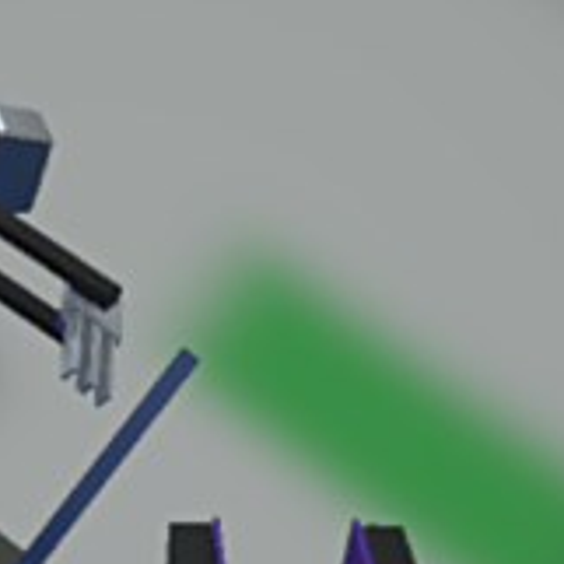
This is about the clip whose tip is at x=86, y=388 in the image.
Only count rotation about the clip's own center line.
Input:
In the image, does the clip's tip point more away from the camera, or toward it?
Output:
toward

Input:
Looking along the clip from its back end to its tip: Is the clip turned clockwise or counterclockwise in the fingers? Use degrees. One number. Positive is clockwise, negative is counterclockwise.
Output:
-27
